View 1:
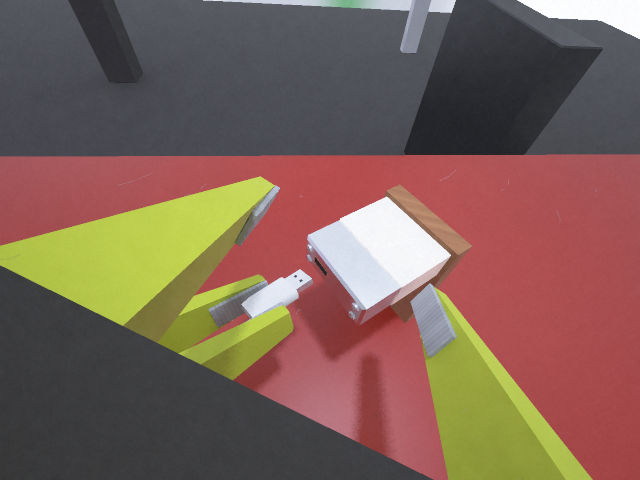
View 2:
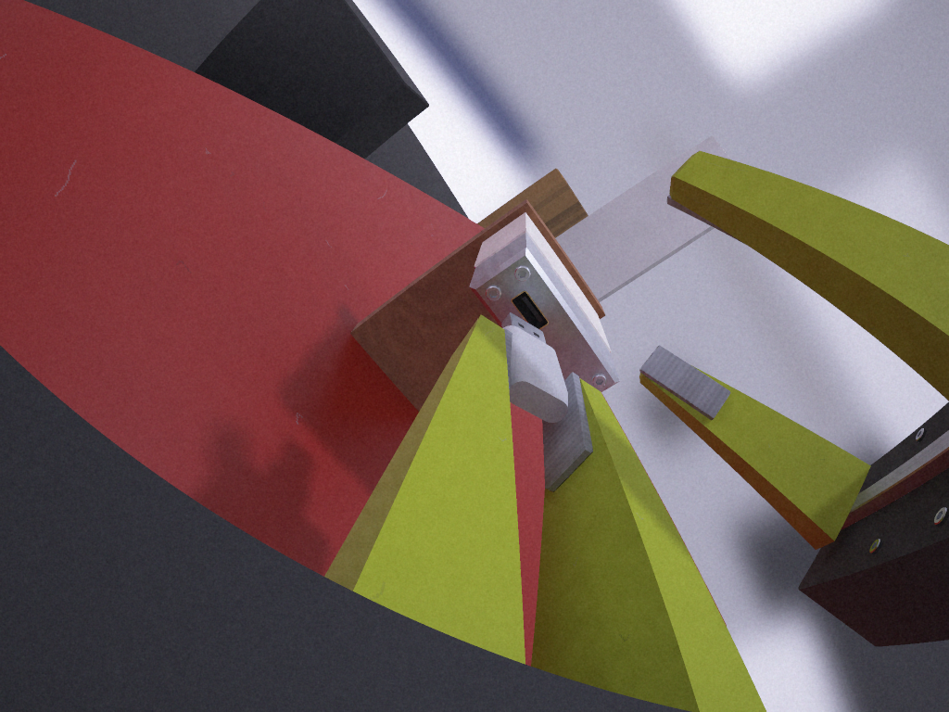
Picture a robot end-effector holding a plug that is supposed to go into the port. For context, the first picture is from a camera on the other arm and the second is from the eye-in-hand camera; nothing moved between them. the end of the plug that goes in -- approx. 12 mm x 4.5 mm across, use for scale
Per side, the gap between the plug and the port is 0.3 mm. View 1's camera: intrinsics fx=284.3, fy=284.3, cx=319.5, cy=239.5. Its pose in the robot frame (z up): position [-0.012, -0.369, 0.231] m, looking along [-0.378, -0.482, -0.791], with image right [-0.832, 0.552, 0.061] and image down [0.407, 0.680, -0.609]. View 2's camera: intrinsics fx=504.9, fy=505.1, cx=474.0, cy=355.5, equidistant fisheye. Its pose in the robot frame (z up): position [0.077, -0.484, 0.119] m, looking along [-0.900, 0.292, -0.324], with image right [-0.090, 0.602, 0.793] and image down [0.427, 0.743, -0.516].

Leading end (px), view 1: (306, 276)
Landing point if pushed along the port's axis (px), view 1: (320, 268)
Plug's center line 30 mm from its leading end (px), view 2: (533, 381)
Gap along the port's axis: 9.5 mm
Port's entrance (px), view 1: (320, 266)
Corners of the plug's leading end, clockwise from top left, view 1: (300, 268), (312, 278), (313, 283), (301, 274)
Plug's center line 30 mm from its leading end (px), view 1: (262, 304)
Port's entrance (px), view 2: (530, 311)
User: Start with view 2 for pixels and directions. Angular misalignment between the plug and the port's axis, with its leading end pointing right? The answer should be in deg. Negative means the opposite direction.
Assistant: -5
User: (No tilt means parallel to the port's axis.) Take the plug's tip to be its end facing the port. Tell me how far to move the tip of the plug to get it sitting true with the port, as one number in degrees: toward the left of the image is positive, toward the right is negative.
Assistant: -5°
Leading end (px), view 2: (522, 327)
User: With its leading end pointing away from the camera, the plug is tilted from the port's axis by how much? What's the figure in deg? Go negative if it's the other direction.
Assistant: -4
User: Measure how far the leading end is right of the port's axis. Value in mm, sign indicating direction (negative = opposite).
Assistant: -2.4
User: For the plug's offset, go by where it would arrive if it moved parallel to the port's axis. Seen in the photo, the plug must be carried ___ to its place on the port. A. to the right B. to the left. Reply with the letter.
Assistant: A
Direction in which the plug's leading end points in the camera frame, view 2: [-0.01, -0.48, 0.87]
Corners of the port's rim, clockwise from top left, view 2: (511, 300), (525, 291), (548, 322), (534, 331)
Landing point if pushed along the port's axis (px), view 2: (522, 316)
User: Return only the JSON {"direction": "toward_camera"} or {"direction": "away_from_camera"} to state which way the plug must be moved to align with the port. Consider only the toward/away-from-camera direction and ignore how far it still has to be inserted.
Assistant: {"direction": "toward_camera"}
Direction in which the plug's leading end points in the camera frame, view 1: [0.76, -0.45, 0.46]
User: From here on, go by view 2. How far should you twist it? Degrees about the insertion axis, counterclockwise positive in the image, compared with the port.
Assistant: -20
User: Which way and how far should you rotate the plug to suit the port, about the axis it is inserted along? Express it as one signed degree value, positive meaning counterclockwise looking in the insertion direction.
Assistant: -20°
